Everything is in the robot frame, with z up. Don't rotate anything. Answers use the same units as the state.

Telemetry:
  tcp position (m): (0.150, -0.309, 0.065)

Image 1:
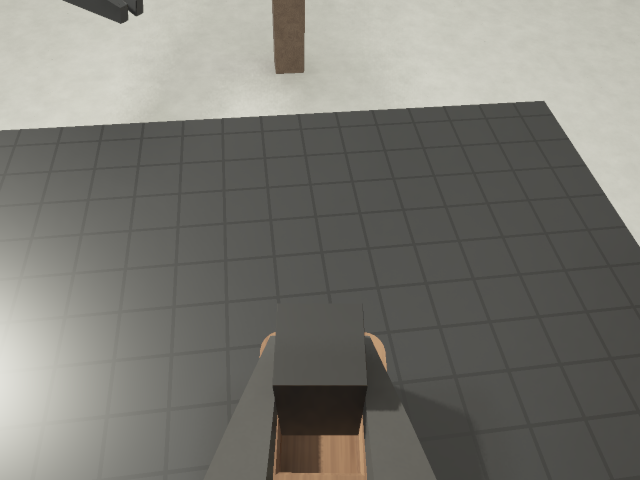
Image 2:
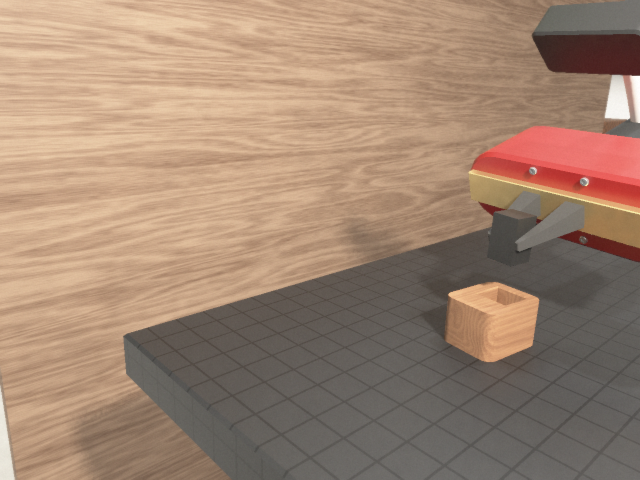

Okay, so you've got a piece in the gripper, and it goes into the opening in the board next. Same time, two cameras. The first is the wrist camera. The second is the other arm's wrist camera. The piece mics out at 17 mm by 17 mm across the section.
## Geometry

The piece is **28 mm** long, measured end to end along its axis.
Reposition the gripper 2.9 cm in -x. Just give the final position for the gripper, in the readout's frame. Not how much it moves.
(0.121, -0.309, 0.065)
